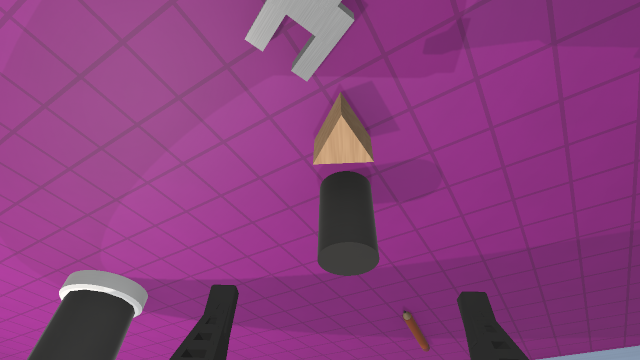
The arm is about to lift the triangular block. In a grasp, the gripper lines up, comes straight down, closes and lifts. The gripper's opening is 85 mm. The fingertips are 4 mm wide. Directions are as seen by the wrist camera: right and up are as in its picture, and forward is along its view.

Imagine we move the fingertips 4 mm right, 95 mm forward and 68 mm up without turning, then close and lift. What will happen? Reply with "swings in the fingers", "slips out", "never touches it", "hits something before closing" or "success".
success

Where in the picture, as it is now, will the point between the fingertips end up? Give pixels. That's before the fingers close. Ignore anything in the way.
(342, 143)

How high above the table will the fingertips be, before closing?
11 mm
